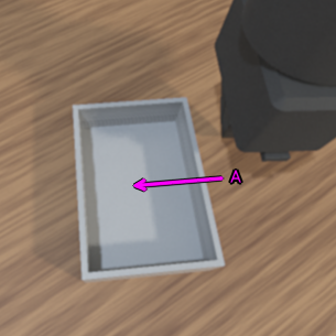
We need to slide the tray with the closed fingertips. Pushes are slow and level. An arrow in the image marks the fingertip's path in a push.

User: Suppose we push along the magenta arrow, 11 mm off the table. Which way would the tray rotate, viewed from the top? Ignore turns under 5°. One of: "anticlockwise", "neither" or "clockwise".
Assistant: neither
